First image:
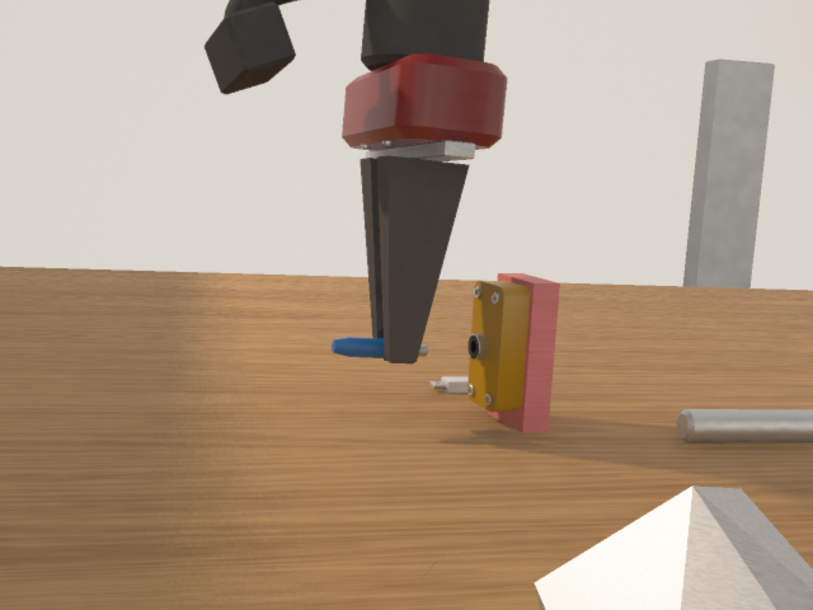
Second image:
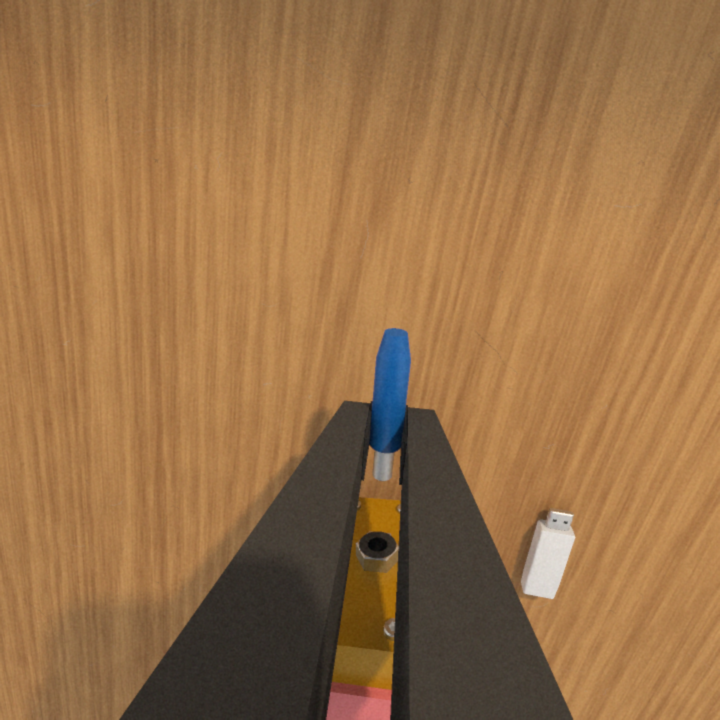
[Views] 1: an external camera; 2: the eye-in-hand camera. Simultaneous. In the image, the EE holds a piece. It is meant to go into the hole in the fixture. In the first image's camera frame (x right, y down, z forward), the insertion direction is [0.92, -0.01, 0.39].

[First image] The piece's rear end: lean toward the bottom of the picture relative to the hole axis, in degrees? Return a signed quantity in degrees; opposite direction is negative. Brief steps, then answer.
Leading end at [427, 350]
30 mm back along its center line: [362, 347]
If it were straight, that would be at [363, 352]
The difference has a component of 4.8 px toward the top of the picture
At about 2.3 px/mm, that's 4.8 / 2.3 = 2.1 mm
Its rear end leans asin(2.1 / 30) = 4° that way, so its leading end points toward the bottom of the picture
Answer: -4

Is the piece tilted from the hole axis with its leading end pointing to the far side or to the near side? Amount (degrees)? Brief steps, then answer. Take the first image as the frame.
If it were straight, the piece would be seen about 66° from end-on
It's seen about 70° from end-on
Its rear end leans 70 - 66 = 4° to the far side, so its leading end points to the near side
Answer: Near side, 4°

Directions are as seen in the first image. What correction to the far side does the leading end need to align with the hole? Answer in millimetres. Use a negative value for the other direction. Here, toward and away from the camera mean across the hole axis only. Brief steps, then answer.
The first image: leading end at [427, 350], hole at [473, 346]
The second image: leading end at [382, 476], hole at [377, 544]
Let g be the gap along the axis, d the offset away from the first image's camera, and s the offset downward in the first image
s ≈ 1.2 mm
In the first image it looks 20.7 mm out along the axis: 0.89 g + 0.45 d = 20.7
In the second image it looks 1.3 mm across the axis (right is positive): 1.0 d - 0.1 s = 1.3
Solving: g = 22.5 mm, d = 1.4 mm
Answer: -1.4

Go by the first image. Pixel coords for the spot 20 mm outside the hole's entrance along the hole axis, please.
[433, 347]

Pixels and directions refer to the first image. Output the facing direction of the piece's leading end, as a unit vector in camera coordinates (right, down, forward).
[0.95, 0.06, 0.31]

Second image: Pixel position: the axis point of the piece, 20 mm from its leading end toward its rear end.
[388, 414]

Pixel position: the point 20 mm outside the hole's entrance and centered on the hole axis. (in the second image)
[377, 487]

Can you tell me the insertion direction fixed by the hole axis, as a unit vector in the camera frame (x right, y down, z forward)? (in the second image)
[0.02, 0.94, 0.35]

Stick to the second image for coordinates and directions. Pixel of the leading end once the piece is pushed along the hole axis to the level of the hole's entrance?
[382, 541]

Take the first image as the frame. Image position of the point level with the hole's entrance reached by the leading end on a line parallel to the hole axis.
[472, 349]

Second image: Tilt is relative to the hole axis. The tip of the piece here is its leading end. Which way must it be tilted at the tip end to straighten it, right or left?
right

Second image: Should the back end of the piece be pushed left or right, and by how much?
Left, 5°
